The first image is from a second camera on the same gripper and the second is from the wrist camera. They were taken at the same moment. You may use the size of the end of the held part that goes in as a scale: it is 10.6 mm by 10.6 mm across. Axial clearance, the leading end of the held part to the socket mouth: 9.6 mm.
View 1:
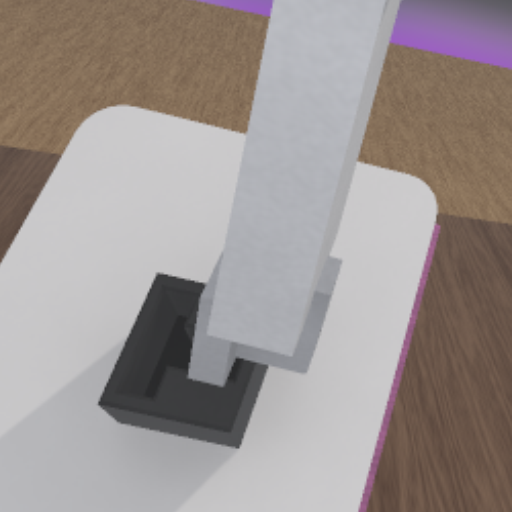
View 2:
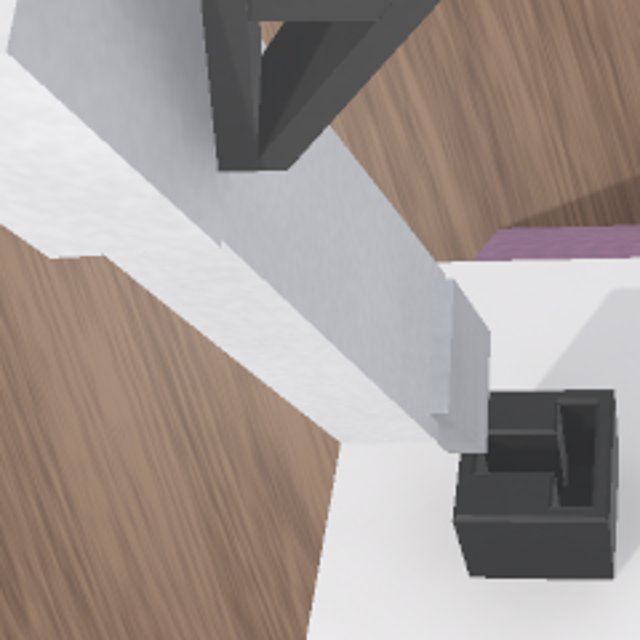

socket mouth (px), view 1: (192, 348)
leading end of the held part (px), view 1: (261, 344)
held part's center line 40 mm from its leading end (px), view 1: (328, 64)
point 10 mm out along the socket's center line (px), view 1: (180, 326)
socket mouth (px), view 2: (535, 451)
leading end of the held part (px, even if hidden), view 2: (430, 394)
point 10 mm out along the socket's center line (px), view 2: (524, 391)
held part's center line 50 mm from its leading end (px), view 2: (186, 146)
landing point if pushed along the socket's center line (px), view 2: (446, 451)
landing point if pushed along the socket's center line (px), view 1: (266, 365)
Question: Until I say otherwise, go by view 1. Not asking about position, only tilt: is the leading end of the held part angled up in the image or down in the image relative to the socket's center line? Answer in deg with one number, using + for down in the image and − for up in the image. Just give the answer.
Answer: 18
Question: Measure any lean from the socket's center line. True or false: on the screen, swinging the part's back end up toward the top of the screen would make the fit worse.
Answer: True
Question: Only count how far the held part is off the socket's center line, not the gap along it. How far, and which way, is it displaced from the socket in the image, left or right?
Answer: 8.1 mm right
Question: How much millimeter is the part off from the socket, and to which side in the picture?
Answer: 8.1 mm to the right
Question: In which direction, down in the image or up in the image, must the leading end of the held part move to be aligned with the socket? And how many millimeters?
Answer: up, 1.3 mm
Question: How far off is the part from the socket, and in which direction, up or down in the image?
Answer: 1.3 mm down
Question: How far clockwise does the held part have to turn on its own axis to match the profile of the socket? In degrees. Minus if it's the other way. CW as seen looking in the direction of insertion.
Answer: 0
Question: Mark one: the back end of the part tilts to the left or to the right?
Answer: right
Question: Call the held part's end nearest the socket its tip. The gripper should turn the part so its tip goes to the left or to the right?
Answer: So the tip goes to the right.
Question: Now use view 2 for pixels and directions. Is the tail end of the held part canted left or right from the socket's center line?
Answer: left
